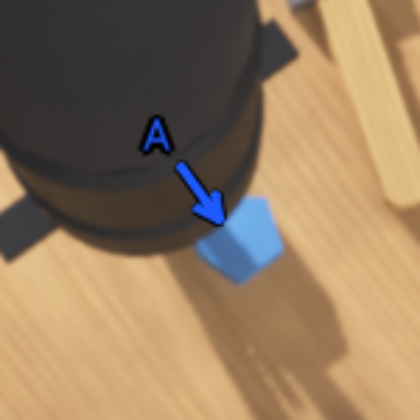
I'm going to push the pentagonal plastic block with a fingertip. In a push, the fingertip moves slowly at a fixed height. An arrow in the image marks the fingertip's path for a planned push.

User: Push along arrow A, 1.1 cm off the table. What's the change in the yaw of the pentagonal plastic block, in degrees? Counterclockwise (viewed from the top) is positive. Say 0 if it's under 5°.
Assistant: 0
